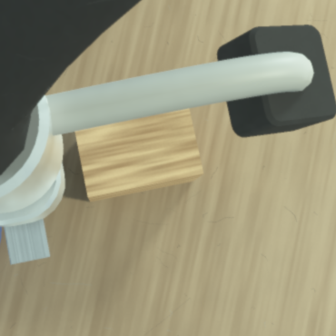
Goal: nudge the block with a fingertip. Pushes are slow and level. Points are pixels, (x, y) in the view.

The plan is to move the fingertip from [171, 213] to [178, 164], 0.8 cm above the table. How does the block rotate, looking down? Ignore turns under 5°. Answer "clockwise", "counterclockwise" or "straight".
counterclockwise
